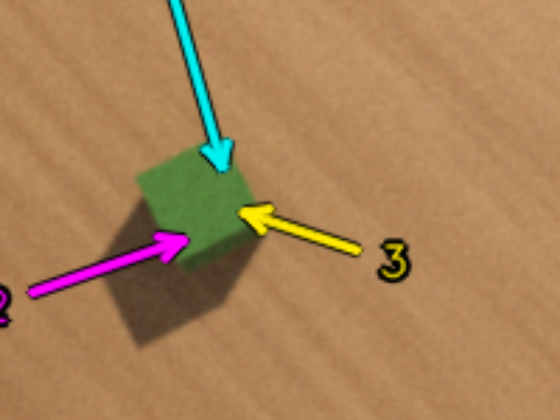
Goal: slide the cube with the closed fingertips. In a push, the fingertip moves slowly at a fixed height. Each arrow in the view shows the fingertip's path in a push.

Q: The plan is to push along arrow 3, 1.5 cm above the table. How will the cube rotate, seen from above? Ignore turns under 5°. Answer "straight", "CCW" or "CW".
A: straight
